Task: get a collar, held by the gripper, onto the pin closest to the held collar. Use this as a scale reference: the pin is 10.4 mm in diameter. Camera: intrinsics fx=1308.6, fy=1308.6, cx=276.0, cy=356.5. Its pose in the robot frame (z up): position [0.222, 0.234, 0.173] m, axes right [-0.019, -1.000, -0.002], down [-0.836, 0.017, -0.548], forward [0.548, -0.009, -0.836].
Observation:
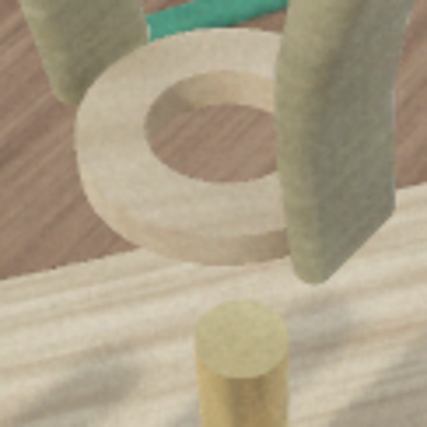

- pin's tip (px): [241, 338]
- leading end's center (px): [227, 157]
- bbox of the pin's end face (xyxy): [193, 299, 288, 378]
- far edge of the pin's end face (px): [239, 299]
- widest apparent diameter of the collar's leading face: 294 px
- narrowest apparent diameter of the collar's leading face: 206 px
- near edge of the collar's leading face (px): [232, 268]
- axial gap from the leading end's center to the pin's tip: 26 mm
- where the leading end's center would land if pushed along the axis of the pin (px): [235, 316]
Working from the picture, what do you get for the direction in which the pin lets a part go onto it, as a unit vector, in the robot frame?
[0.00, 0.00, -1.00]
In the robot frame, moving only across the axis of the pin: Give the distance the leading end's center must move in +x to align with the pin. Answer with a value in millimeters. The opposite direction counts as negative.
-3
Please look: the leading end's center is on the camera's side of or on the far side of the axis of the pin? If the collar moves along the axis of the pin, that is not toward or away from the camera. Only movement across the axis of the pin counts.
far side
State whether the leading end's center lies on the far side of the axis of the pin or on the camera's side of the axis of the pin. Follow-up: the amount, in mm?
far side, 3 mm
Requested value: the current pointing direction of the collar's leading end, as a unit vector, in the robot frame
[-0.07, 0.01, -1.00]
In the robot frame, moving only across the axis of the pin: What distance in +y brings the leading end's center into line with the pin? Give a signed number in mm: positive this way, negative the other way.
-1
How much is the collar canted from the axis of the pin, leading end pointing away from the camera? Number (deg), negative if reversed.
-4
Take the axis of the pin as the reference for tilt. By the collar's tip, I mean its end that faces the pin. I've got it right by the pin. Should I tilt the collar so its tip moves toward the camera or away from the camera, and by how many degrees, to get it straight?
Tip away from the camera, 4°
